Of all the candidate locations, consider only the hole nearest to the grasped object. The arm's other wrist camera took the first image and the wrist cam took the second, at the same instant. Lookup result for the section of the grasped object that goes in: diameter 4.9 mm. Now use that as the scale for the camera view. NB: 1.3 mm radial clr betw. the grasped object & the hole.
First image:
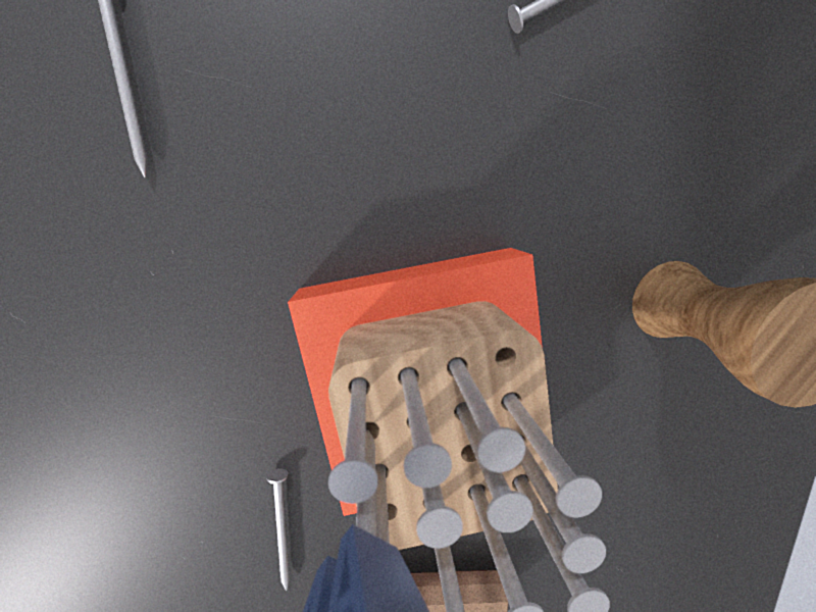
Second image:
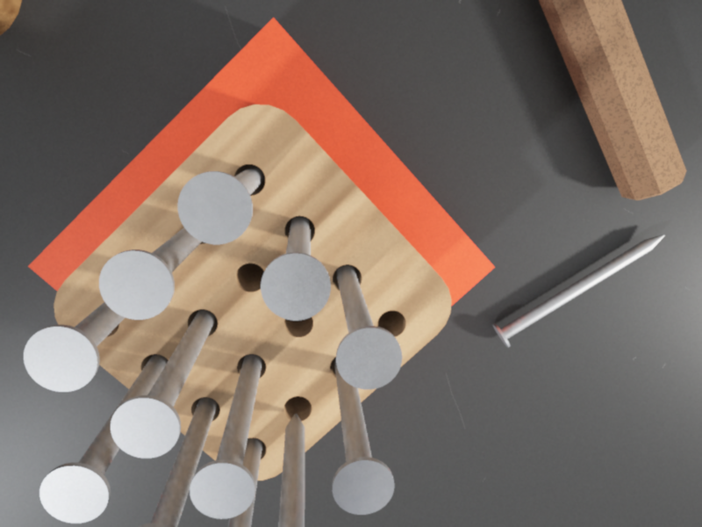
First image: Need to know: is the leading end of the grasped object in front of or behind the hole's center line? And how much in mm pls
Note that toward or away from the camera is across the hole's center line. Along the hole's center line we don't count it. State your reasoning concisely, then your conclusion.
The first image: tip at (367, 430), hole at (369, 431)
The second image: tip at (295, 414), hole at (297, 409)
Let g be the gap along the axis, d the offset away from the first image's camera, and s the offset to the right in the first image
s ≈ -0.5 mm
In the first image it looks -0.2 mm out along the axis: 0.51 g + 0.86 d = -0.2
In the second image it looks 1.5 mm out along the axis: 0.48 g - 0.49 d - 0.73 s = 1.5
Solving: g = 1.3 mm, d = -1.0 mm
Answer: In front, 1.0 mm
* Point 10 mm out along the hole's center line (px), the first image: (369, 447)
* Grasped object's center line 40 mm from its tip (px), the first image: (366, 515)
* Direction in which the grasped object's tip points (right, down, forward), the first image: [-0.08, -0.24, 0.97]
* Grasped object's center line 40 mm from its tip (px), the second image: (291, 521)
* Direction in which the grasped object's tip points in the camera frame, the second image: [-0.09, -0.24, 0.97]
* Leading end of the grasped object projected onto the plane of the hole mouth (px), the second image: (295, 412)
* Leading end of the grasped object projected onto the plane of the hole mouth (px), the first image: (367, 428)
